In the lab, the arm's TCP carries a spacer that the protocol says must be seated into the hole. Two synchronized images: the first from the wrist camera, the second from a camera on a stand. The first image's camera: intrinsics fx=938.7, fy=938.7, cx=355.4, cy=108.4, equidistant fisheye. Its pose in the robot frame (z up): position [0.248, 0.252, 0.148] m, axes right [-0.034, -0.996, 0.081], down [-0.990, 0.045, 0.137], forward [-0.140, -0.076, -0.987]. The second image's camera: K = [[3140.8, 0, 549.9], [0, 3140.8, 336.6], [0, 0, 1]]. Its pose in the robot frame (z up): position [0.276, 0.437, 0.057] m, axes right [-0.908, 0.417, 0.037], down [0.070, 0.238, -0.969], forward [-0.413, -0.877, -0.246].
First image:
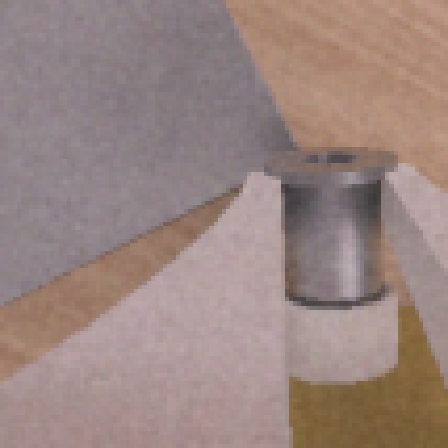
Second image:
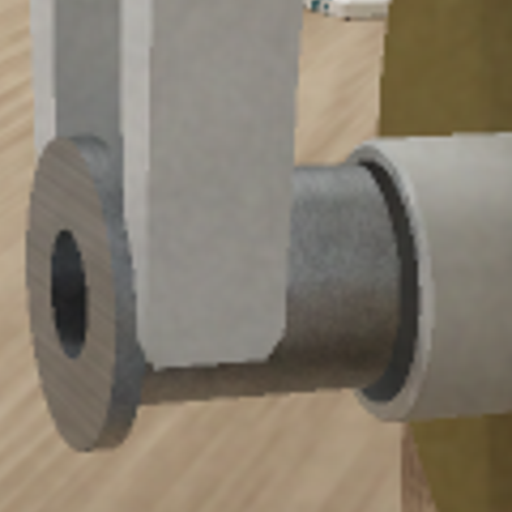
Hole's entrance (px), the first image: (335, 290)
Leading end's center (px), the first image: (335, 284)
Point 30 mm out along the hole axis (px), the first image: (327, 100)
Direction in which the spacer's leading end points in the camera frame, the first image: [0.03, 0.99, 0.14]
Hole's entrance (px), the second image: (372, 281)
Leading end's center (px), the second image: (357, 275)
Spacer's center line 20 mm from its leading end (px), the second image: (69, 294)
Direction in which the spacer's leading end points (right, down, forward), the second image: [0.91, -0.07, 0.41]
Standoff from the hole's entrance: 1.1 mm
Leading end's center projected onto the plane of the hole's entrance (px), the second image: (372, 274)
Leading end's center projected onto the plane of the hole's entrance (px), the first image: (335, 291)
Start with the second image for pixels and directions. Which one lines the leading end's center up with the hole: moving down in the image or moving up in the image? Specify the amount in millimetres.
Down, 0.5 mm
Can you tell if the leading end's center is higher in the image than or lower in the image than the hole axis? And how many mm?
Higher, 0.5 mm
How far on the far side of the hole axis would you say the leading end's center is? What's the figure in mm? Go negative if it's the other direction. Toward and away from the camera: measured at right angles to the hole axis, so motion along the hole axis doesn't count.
-0.1
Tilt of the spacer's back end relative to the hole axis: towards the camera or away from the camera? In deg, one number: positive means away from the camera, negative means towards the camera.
0
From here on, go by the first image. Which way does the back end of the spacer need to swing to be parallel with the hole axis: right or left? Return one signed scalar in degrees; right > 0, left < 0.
0
